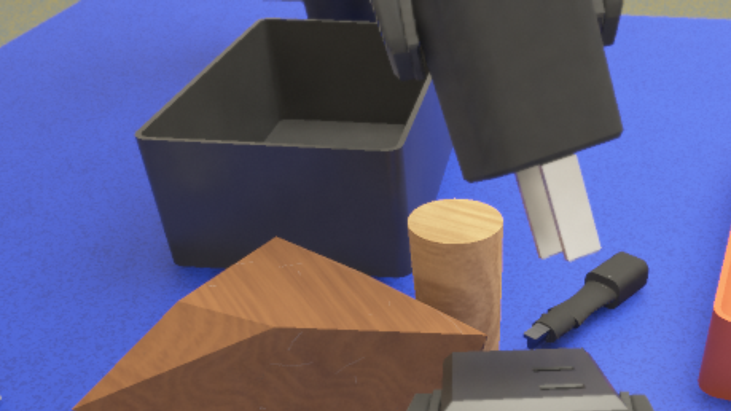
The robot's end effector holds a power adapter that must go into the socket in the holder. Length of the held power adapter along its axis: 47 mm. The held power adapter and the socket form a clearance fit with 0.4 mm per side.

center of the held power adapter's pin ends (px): (569, 255)
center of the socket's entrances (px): (557, 377)
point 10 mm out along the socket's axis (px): (557, 323)
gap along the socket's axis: 21.5 mm
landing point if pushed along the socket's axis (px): (569, 373)
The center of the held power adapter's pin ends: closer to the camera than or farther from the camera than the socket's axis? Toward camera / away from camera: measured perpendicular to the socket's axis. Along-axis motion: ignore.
farther
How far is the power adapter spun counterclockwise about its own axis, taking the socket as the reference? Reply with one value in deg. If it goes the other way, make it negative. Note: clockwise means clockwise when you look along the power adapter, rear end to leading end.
16
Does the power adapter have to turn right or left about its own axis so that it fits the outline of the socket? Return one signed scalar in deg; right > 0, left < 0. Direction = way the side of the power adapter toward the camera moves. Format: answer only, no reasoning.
-16
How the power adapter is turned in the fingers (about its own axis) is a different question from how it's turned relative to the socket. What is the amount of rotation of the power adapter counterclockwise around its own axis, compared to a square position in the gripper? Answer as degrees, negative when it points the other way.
16
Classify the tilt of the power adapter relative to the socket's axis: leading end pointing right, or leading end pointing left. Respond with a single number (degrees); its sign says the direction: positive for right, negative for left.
16
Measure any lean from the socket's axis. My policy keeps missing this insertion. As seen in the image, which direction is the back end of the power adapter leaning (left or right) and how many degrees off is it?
Left, 16 degrees
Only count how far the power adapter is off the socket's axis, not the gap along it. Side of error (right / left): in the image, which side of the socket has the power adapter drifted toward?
Right
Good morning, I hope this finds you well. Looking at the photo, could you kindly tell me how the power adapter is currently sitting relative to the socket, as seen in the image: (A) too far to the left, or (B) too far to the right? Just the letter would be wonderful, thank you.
B
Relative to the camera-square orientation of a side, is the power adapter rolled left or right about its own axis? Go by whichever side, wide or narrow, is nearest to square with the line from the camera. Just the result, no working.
right
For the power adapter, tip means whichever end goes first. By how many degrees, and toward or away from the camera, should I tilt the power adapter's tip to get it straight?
2 degrees, toward the camera.
